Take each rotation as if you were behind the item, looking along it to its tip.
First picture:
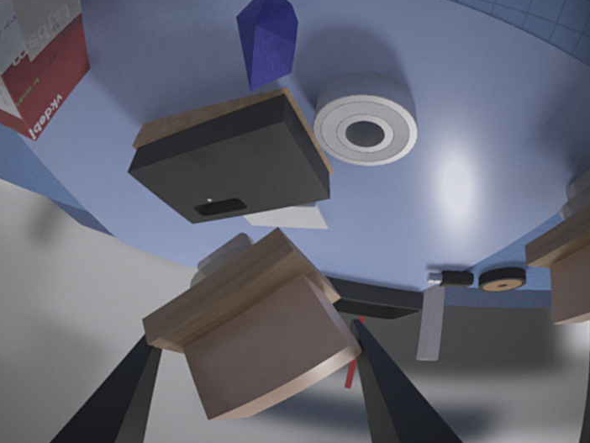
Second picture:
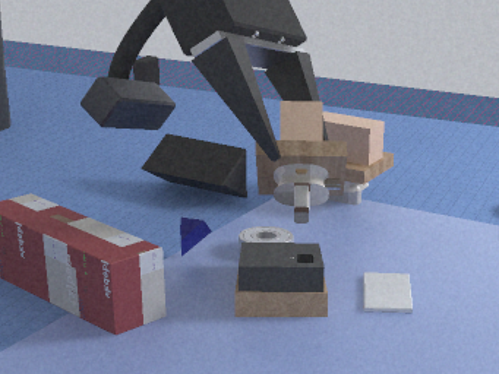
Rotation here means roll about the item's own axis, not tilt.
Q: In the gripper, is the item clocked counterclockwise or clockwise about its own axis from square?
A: counterclockwise

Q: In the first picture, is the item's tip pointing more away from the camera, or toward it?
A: away
